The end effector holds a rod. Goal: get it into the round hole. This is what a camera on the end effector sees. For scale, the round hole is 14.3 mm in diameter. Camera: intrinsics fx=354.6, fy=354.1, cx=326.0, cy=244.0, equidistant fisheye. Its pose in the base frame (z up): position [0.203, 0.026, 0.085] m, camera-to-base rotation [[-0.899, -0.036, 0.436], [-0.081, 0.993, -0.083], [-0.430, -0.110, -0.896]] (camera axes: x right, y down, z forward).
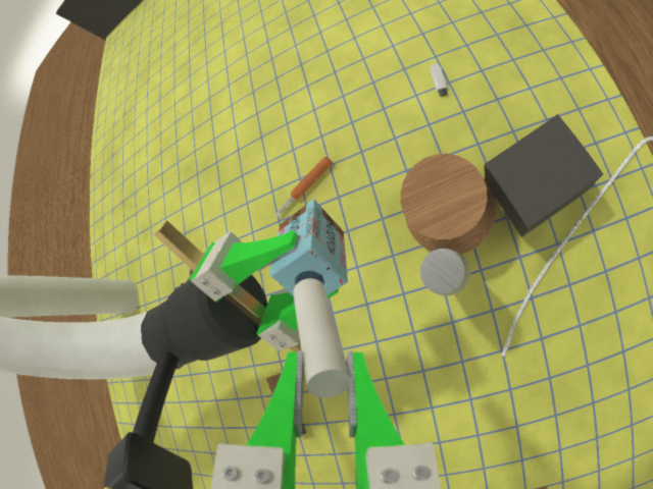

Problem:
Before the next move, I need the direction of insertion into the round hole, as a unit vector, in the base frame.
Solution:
[0.39, -0.60, -0.70]

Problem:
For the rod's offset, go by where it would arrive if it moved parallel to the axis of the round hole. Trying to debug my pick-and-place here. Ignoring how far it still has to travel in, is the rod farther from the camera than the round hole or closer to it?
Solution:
Closer

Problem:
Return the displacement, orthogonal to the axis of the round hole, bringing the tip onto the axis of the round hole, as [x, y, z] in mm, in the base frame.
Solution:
[1.3, 4.2, -2.9]

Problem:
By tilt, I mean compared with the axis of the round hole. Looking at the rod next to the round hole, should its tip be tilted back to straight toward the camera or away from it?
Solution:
Its tip should be tilted back toward the camera.
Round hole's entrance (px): [310, 283]
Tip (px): [309, 292]
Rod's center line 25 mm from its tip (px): [316, 328]
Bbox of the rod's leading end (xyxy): [293, 278, 325, 304]
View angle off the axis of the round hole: 39 degrees
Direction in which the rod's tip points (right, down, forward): [-0.16, -0.45, 0.88]
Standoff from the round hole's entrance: 12.7 mm
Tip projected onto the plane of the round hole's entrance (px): [310, 274]
